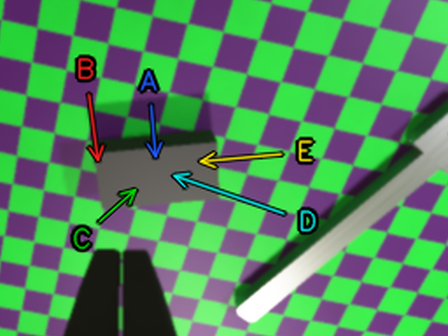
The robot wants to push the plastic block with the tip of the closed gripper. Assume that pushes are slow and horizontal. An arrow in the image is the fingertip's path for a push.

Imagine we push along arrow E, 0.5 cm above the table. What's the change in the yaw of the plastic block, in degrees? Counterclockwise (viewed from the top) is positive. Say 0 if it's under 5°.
0
